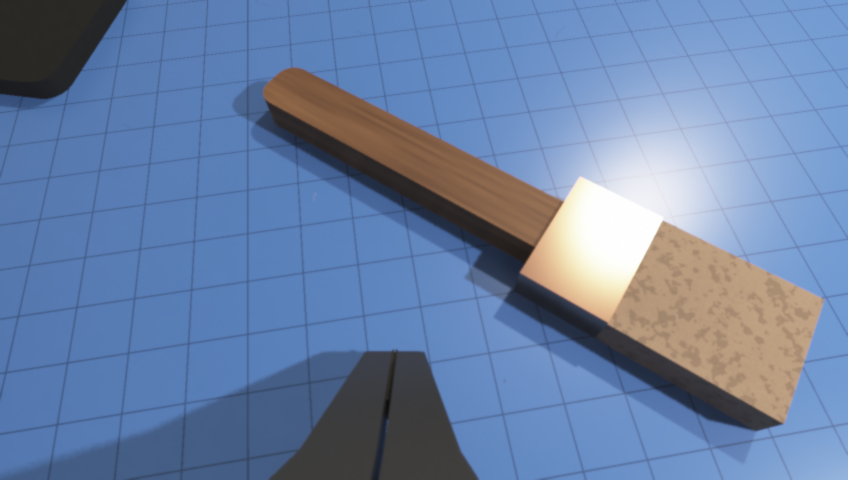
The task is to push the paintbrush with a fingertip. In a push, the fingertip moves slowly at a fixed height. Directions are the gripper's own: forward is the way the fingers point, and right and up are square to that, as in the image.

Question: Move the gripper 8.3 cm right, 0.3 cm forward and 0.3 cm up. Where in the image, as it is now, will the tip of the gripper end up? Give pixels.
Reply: [711, 344]

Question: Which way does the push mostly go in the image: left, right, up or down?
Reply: right

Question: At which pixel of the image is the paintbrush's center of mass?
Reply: [536, 228]

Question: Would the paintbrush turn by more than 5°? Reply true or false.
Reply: true

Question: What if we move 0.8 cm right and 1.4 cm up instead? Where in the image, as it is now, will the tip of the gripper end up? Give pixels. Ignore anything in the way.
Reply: [424, 311]

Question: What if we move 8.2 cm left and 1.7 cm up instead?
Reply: [69, 298]
